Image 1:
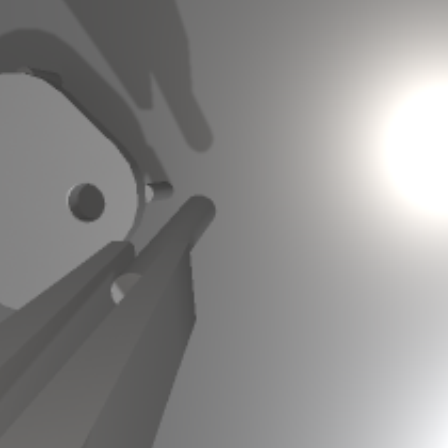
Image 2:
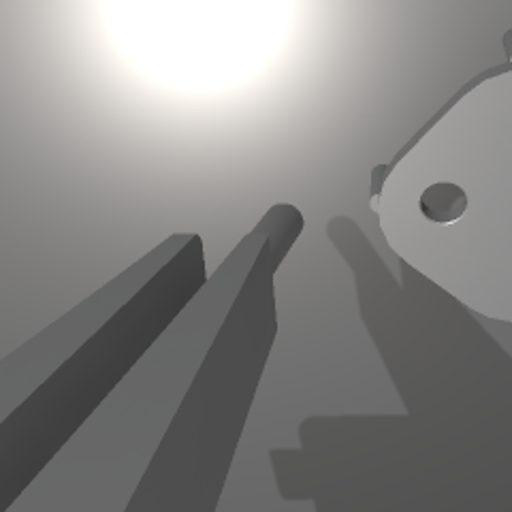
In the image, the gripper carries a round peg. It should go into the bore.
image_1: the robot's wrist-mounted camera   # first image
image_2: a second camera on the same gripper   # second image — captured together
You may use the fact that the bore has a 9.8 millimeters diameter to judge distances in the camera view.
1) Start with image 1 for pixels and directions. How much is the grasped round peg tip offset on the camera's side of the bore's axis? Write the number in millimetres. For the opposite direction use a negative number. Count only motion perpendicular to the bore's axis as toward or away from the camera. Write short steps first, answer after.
Image 1: tip at (200, 210), bore at (85, 202)
Image 2: tip at (284, 221), bore at (444, 203)
Let g be the gap along the axis, d the offset away from image 1's camera, and s the offset downward in image 1
s ≈ 7.4 mm
In image 1 it looks -25.1 mm out along the axis: 0.48 g + 0.88 d - 0.03 s = -25.1
In image 2 it looks 0.9 mm out along the axis: 0.5 g - 0.13 d - 0.86 s = 0.9
Solving: g = 6.3 mm, d = -31.7 mm
So: 31.7

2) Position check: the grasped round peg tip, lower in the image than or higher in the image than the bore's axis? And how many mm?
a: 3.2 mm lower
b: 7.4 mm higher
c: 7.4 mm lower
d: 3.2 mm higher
c

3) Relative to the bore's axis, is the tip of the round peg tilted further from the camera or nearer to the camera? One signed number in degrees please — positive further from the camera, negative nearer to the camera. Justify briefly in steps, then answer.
Tip at (200, 210)
20 mm back along its center line: (178, 237)
If it were straight, that would be at (168, 218)
The difference has a component of 4.7 px nearer to the camera
At about 4.41 px/mm, that's 4.7 / 4.41 = 1.1 mm
Its rear end leans asin(1.1 / 20) = 3° that way, so its tip points further from the camera
So: 3

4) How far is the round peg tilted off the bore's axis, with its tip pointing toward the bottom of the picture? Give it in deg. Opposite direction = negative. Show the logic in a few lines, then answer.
Tip at (200, 210)
20 mm back along its center line: (178, 237)
If it were straight, that would be at (168, 218)
The difference has a component of 20.5 px toward the bottom of the picture
At about 4.61 px/mm, that's 20.5 / 4.61 = 4.4 mm
Its rear end leans asin(4.4 / 20) = 13° that way, so its tip points toward the top of the picture
So: -13

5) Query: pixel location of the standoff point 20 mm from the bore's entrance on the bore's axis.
(41, 209)

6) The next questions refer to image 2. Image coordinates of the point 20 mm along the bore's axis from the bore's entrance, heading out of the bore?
(448, 255)

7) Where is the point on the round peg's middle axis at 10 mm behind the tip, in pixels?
(272, 238)

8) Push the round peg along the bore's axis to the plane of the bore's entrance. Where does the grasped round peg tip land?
(287, 206)

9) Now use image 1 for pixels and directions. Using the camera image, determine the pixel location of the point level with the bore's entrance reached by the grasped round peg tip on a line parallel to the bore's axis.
(208, 208)
